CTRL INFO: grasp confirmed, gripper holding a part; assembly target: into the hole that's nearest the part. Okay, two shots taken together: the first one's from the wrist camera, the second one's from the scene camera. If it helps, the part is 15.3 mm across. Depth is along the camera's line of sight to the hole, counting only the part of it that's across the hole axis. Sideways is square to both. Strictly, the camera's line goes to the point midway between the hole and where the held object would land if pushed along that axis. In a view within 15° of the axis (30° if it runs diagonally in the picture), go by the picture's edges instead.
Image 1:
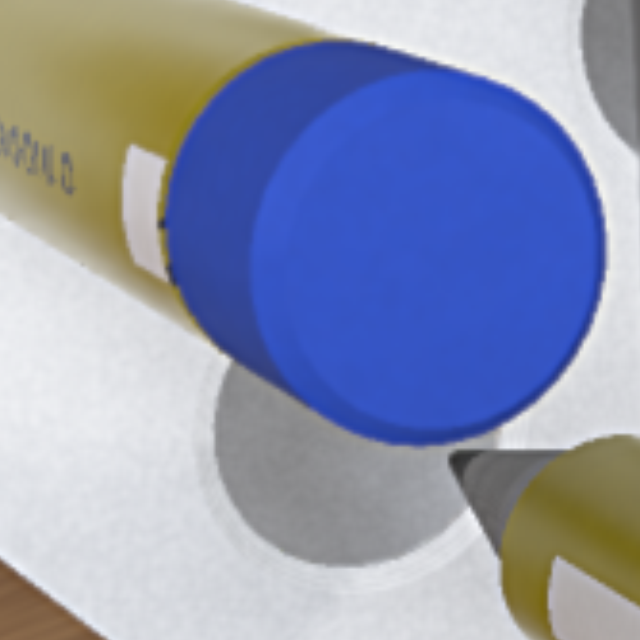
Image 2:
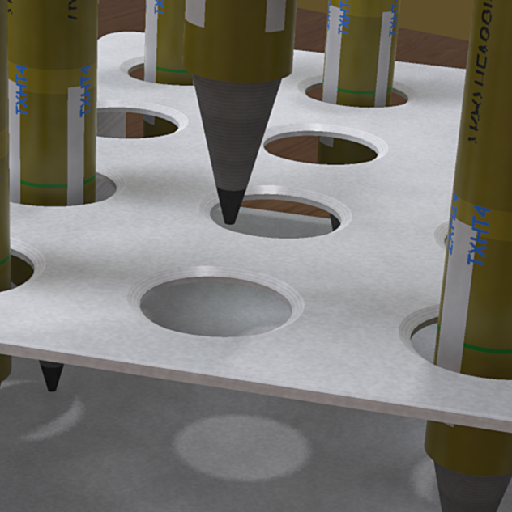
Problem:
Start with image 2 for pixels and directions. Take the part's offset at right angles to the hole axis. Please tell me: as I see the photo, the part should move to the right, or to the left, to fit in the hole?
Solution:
To the left
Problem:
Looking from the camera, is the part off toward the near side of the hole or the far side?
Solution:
Far side
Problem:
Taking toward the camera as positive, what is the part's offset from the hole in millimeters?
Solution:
-1.1 mm
